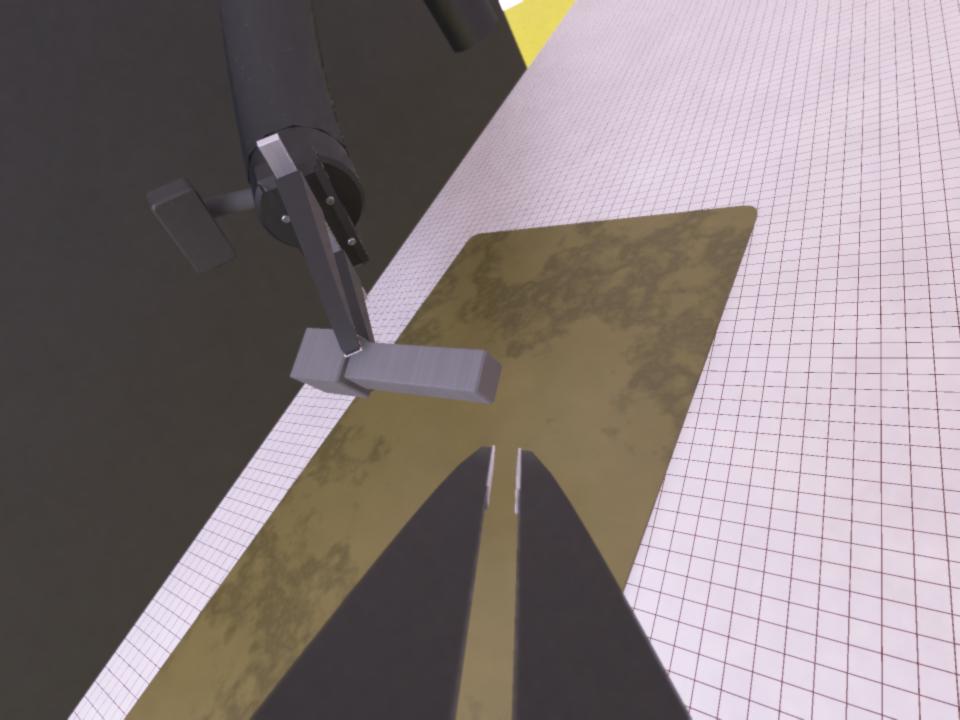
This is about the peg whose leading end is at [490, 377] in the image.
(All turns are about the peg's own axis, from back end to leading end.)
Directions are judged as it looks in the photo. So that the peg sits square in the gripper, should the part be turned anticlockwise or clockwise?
Clockwise
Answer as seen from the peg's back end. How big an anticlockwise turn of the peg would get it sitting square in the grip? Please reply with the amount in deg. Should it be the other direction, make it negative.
15
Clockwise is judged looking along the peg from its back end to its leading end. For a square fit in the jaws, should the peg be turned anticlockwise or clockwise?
Anticlockwise
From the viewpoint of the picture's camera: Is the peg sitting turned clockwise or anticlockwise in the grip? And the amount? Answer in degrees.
Anticlockwise, 15°
